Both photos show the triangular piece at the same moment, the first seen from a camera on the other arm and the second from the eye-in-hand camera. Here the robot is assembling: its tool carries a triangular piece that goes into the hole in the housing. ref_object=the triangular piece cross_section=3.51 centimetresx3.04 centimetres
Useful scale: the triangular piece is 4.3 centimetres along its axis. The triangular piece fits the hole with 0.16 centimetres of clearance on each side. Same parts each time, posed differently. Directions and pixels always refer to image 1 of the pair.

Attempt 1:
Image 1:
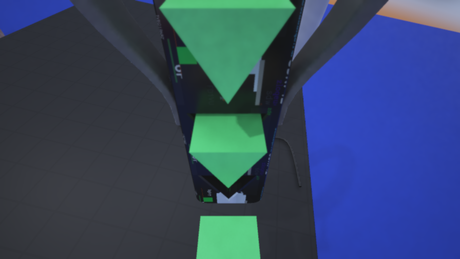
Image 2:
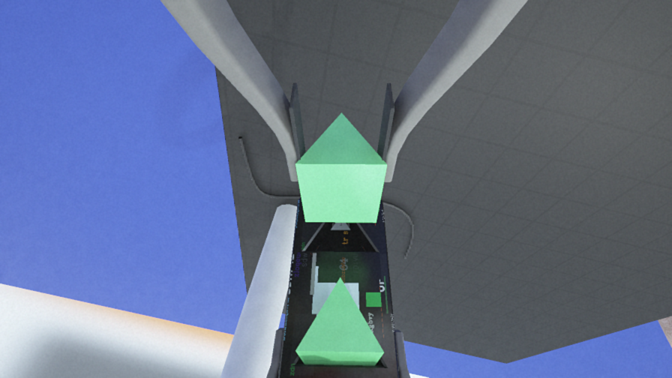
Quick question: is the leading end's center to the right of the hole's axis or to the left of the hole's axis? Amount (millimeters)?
0.0 mm
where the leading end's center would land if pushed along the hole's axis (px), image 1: x=228, y=185

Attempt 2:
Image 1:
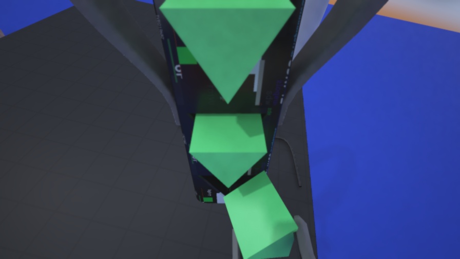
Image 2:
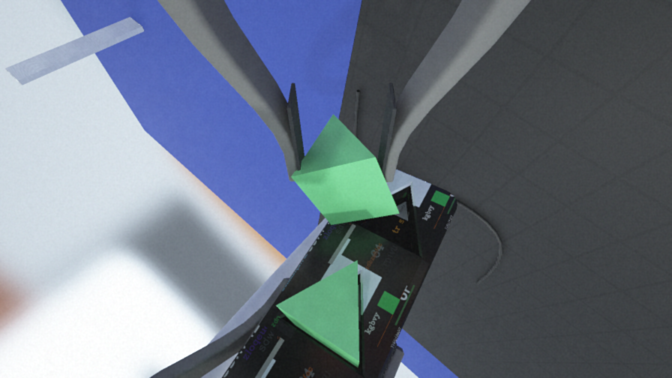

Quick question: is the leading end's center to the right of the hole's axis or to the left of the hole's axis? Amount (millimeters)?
right, 15.7 mm
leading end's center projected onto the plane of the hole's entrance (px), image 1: x=249, y=183

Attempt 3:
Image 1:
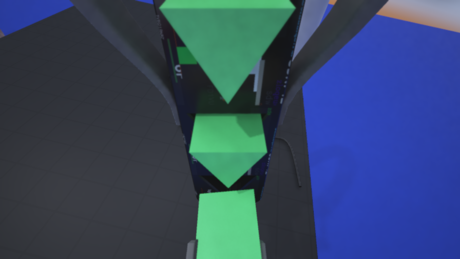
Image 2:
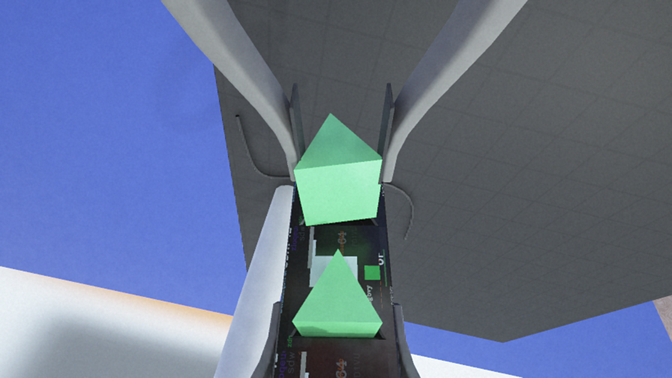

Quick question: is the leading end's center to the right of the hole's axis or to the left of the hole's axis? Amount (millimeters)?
right, 0.1 mm
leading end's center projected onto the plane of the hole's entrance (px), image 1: x=228, y=178
